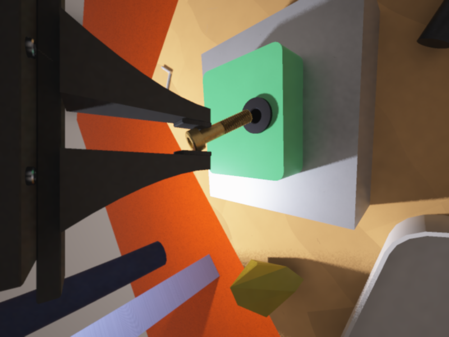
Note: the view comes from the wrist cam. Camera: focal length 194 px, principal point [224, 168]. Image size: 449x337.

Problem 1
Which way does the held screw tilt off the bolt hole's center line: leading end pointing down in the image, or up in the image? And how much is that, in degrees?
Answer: Up, 25°
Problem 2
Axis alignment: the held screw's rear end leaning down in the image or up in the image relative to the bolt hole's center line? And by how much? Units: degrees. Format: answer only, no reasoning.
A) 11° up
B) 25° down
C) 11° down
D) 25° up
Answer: B
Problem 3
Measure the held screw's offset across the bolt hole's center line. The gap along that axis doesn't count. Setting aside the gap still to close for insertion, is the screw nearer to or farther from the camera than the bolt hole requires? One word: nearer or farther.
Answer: nearer
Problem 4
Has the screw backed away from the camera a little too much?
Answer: No
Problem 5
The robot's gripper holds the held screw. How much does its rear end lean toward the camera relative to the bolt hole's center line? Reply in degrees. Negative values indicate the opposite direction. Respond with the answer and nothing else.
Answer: -17
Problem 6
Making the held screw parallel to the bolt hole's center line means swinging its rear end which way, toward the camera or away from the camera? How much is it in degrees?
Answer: Toward, 17°
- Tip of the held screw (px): [248, 115]
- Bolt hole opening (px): [254, 115]
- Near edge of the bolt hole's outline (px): [260, 116]
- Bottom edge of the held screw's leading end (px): [249, 121]
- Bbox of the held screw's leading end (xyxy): [244, 109, 252, 121]
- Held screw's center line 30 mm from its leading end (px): [204, 136]
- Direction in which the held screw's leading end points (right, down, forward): [0.83, -0.46, 0.32]
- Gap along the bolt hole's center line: 0.0114 m
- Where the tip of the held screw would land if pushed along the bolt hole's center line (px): [259, 116]
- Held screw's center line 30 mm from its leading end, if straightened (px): [209, 112]
